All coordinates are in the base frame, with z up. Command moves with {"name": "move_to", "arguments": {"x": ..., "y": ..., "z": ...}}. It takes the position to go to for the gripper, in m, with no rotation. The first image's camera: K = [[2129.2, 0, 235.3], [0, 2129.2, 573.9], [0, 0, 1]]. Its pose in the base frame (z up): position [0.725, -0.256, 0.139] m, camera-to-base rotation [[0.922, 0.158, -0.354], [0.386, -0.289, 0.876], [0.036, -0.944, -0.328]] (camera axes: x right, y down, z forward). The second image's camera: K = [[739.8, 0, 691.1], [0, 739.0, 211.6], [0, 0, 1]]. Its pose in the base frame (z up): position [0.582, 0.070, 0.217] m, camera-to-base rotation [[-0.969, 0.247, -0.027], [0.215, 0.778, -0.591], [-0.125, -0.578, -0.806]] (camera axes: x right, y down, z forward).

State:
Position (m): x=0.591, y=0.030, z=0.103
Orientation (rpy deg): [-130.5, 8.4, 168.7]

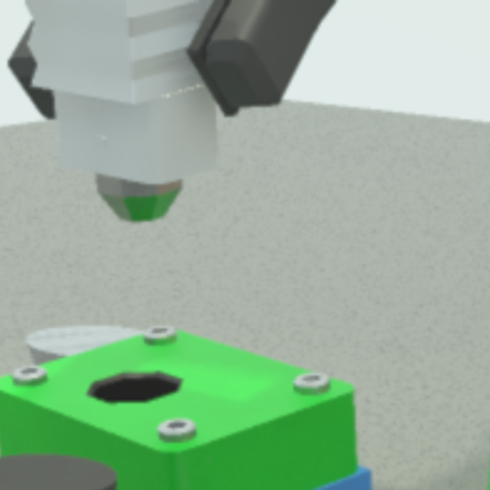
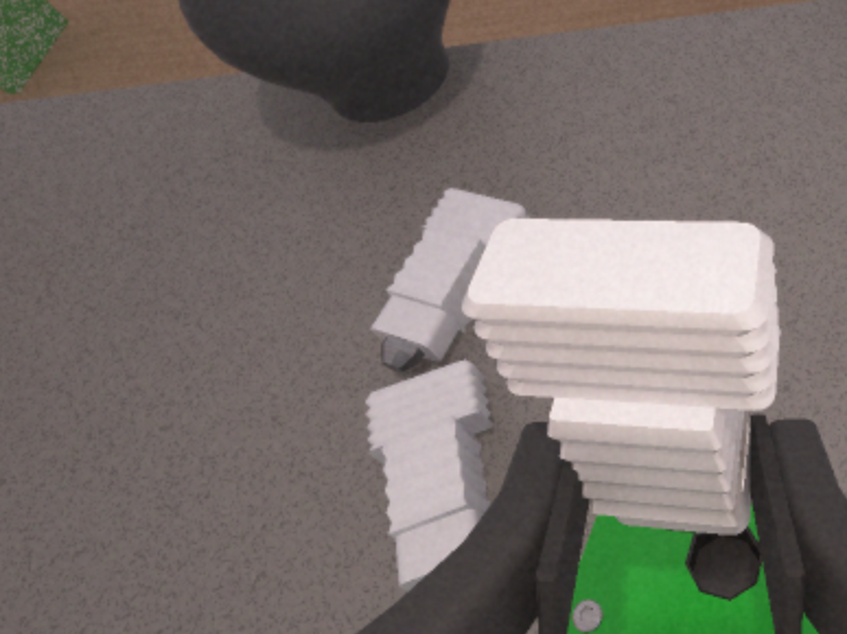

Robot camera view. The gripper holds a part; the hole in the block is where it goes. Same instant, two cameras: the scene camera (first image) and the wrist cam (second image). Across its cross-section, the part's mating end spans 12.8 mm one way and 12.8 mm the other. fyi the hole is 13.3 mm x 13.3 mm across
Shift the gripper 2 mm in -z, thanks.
{"name": "move_to", "arguments": {"x": 0.591, "y": 0.030, "z": 0.101}}
